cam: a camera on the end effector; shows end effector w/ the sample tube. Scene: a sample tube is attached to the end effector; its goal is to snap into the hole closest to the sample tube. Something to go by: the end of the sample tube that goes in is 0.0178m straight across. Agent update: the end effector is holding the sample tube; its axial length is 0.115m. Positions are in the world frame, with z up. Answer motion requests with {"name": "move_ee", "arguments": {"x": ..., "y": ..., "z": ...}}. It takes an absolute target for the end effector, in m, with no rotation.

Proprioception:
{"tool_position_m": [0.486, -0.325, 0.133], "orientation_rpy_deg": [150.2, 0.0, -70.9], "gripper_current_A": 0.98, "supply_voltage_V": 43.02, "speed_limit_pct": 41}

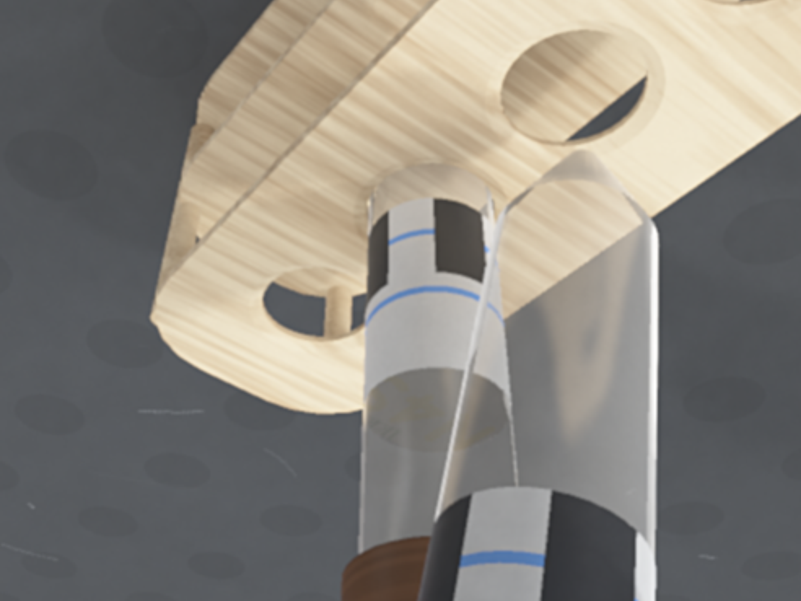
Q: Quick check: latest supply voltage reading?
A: 43.02 V
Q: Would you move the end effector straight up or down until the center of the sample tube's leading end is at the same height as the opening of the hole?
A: {"name": "move_ee", "arguments": {"x": 0.486, "y": -0.325, "z": 0.123}}
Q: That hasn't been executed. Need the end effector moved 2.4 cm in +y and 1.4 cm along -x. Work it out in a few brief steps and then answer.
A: Now at [0.486, -0.325, 0.133]
Move by [-0.014, 0.024, 0.000]
x: 0.486 - 0.014 = 0.472
y: -0.325 + 0.024 = -0.301
z: 0.133 + 0.000 = 0.133
=> {"name": "move_ee", "arguments": {"x": 0.472, "y": -0.301, "z": 0.133}}
